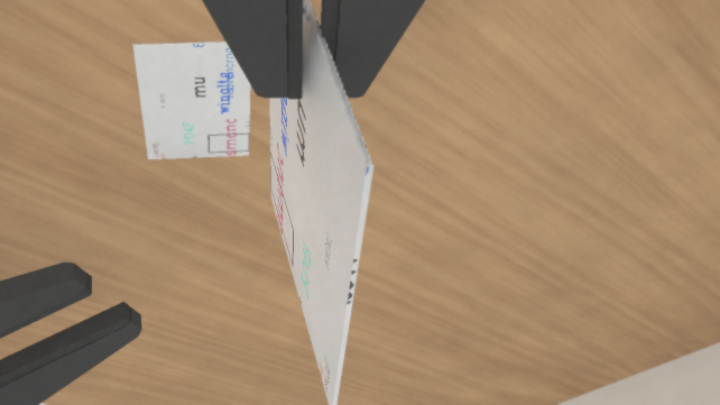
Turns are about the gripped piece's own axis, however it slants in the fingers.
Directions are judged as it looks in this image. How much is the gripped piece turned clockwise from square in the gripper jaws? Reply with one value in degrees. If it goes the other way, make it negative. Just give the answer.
-14
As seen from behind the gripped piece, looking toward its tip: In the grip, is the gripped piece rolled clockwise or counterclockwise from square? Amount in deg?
Counterclockwise, 14°
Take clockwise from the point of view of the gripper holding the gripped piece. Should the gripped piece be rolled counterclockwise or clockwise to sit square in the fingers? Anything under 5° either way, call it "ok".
Clockwise
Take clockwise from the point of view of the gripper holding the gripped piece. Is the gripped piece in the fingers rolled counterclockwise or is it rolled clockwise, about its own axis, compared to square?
Counterclockwise
